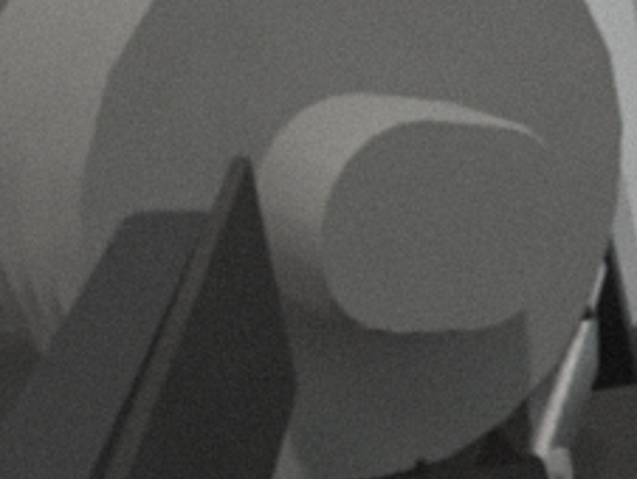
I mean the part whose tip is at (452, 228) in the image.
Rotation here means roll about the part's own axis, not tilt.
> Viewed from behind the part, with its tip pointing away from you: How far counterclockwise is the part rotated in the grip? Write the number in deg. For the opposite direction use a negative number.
23
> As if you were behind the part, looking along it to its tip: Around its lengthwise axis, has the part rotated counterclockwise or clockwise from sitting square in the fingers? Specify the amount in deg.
counterclockwise, 23°
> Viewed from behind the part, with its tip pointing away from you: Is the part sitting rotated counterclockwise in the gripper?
yes
